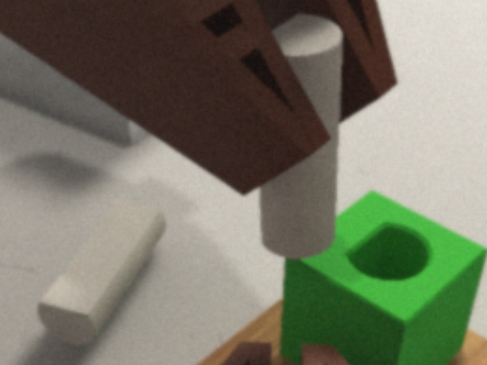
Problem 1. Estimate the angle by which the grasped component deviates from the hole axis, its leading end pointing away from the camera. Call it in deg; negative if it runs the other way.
0

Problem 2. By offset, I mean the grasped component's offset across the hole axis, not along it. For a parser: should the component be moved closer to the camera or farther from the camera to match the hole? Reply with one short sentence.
It should be moved farther from the camera.

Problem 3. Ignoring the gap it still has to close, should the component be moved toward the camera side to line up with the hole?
No

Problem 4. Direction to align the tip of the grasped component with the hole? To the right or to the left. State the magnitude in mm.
right, 14.5 mm

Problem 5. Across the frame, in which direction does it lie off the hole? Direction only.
left

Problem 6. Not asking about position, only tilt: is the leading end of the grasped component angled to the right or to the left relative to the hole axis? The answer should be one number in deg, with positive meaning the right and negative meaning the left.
3

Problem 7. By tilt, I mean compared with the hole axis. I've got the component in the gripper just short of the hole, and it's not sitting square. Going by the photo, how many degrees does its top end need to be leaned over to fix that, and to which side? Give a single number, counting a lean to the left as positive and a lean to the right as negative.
-3°
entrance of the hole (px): [387, 250]
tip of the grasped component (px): [297, 235]
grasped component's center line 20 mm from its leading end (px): [296, 123]
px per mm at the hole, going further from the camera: 4.0
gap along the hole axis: 5.1 mm
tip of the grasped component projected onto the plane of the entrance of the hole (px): [295, 259]
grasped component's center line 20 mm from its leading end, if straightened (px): [304, 124]
